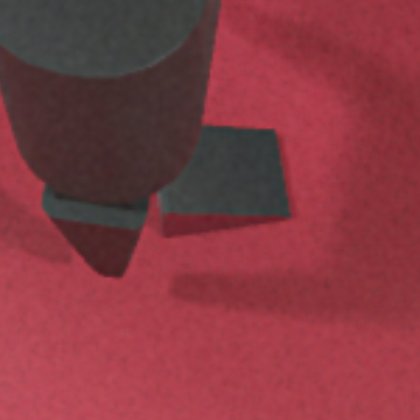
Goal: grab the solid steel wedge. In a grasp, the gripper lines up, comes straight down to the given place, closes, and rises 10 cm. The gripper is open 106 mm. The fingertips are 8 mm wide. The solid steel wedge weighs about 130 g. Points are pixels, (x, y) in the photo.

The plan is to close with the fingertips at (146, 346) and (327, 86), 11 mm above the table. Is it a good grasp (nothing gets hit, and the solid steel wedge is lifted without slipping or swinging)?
No.
